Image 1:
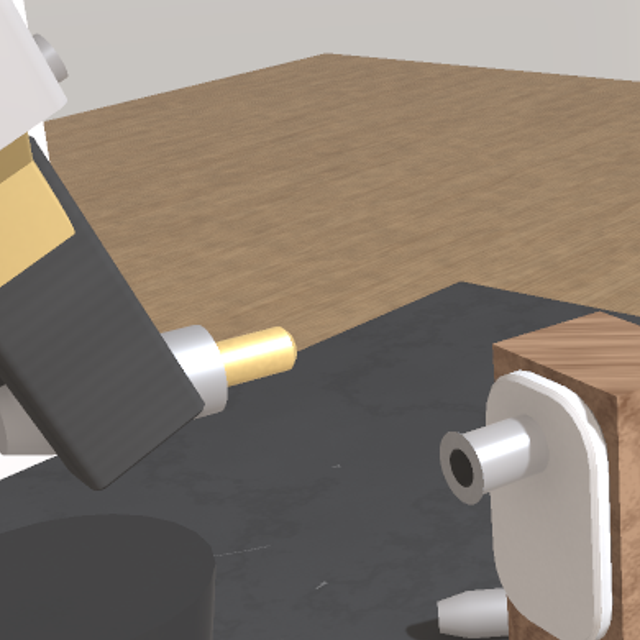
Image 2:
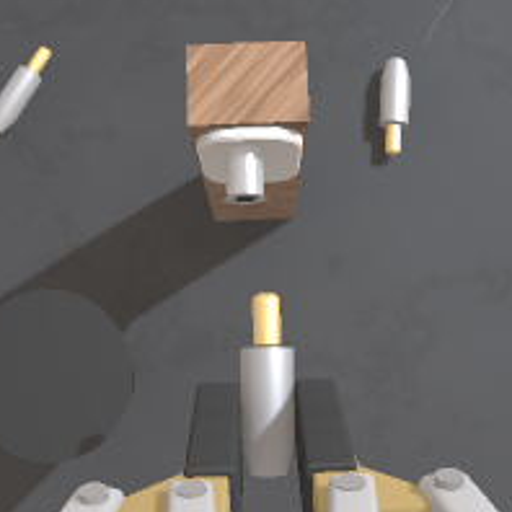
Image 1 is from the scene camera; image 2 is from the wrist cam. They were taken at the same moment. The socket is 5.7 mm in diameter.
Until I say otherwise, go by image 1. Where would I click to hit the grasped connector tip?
(289, 346)
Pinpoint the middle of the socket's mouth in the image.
(461, 468)
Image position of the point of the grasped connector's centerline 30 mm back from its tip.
(52, 410)
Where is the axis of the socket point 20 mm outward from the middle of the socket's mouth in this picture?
(338, 511)
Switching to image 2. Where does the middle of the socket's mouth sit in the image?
(245, 199)
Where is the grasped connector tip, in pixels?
(266, 294)
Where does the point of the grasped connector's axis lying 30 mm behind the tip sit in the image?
(268, 443)
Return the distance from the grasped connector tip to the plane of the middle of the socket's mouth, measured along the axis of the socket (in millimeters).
27 mm
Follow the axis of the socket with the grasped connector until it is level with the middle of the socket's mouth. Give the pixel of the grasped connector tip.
(261, 167)
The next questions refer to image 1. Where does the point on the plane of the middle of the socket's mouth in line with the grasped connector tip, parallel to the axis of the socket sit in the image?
(466, 296)
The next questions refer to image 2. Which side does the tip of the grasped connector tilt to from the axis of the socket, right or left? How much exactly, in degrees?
right, 1 degree
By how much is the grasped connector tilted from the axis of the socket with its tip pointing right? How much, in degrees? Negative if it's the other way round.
1
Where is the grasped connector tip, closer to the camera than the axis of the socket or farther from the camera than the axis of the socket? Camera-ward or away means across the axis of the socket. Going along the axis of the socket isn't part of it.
closer
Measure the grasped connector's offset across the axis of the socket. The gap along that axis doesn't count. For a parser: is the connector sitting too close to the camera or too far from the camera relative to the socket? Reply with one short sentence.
It is too close to the camera.
